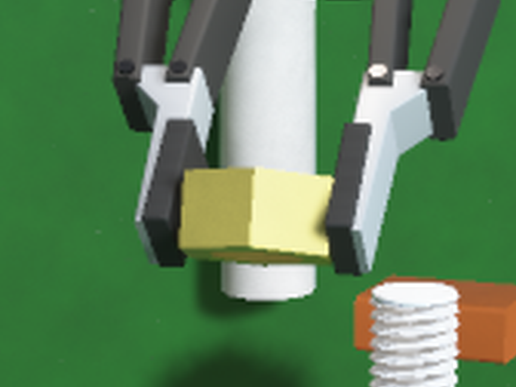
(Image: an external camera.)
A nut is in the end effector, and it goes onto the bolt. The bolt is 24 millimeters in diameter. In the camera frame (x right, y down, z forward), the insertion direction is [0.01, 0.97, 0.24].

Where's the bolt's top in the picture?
(414, 290)

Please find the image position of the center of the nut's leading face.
(256, 257)

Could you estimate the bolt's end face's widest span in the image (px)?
81 px

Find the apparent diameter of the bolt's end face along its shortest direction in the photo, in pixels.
18 px

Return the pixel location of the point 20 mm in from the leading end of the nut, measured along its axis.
(261, 181)

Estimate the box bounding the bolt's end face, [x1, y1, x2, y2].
[373, 282, 455, 299]

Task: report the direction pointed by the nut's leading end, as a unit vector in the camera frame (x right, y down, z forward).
[-0.06, 1.00, -0.07]

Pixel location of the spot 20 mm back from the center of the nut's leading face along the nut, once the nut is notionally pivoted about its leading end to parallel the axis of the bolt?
(256, 181)

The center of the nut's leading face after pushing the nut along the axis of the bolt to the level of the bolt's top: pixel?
(257, 295)

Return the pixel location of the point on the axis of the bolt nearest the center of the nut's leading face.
(414, 252)

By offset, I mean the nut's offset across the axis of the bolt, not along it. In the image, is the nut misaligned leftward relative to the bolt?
Yes

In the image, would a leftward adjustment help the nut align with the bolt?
No

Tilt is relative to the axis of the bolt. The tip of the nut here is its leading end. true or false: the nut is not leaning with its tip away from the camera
true

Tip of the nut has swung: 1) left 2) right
1

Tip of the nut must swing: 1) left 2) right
2

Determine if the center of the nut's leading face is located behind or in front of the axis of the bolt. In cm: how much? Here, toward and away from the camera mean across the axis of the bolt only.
Unclear from this view: probably between 1.90 cm in front and 0.30 cm in front. I'd look again from closer, or from another side.

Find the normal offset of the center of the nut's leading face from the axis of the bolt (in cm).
4.19 cm
